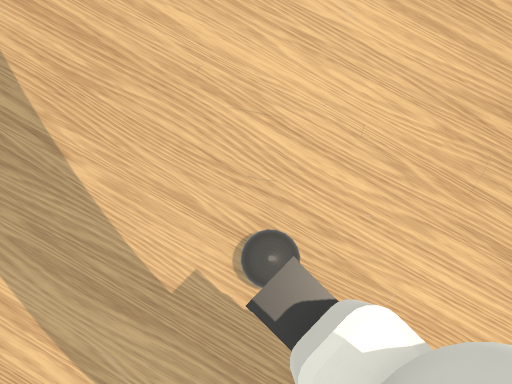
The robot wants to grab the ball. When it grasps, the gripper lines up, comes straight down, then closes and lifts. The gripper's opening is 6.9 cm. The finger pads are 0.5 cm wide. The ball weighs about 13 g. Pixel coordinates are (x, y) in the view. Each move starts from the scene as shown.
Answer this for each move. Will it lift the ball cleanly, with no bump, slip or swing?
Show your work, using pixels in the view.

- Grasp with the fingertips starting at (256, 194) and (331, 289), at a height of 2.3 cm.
Way in: clear.
The fingers overlap it by 0.4 cm from their tips.
They only catch its edge, so the first finger pushes it aside.
Answer: No.

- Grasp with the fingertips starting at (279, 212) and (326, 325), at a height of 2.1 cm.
Way in: clear.
The fingers overlap it by 0.8 cm from their tips.
They only catch its edge, so the first finger pushes it aside.
Answer: No.

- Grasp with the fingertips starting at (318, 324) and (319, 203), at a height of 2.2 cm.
Way in: clear.
Between the pads: nothing. They close 0.9 cm to the side of it.
Answer: No.

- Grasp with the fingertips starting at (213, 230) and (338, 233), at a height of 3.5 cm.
Way in: clear.
Between the pads: nothing. They close 0.5 cm short of it.
Answer: No.
